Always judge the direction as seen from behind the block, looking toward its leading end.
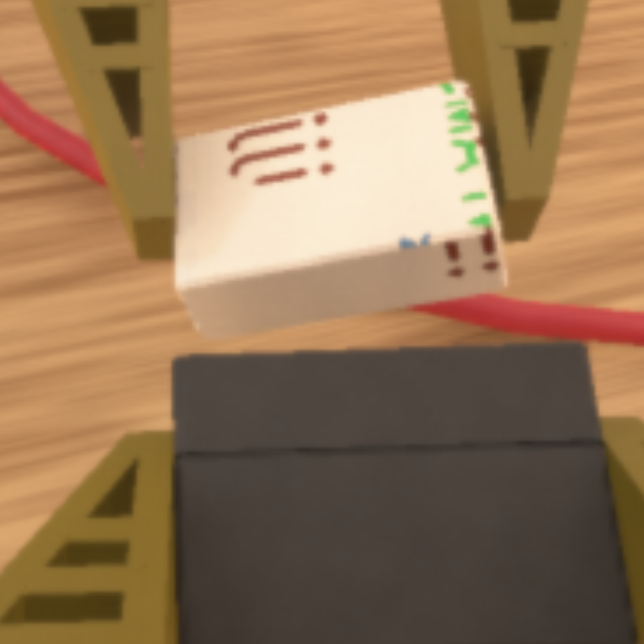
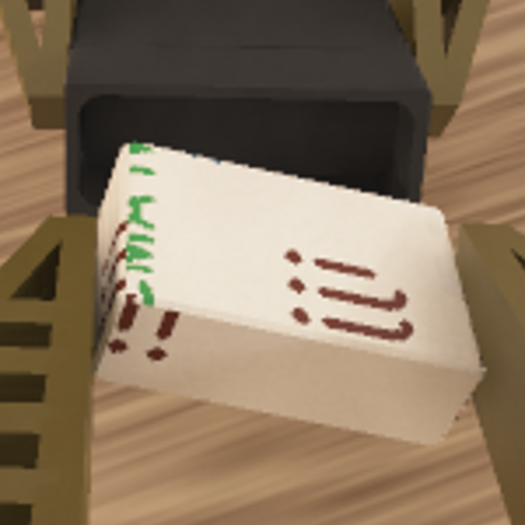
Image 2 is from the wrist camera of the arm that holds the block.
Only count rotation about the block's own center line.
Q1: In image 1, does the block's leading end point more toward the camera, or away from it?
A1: Toward
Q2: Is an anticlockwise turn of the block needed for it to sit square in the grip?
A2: Yes
